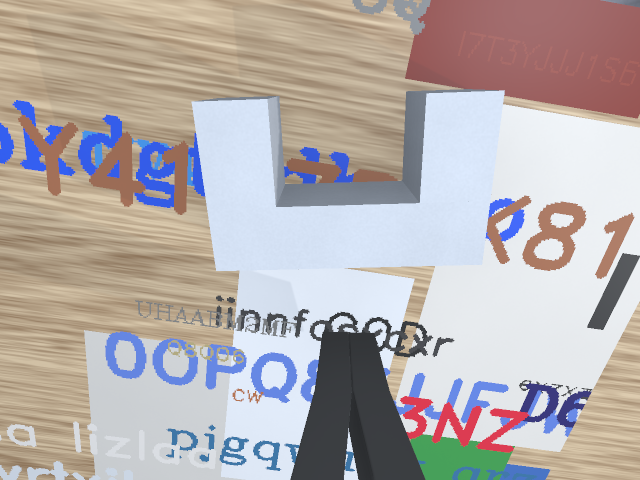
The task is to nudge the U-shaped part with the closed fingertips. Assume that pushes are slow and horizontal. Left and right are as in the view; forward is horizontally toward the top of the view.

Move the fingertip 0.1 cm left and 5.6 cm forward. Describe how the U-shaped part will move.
It slides along with almost no turn.

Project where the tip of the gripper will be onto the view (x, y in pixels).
[347, 202]

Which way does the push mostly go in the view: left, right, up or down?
up

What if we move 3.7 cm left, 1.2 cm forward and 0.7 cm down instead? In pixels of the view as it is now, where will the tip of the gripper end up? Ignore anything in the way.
[246, 311]

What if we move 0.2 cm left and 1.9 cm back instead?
[341, 393]
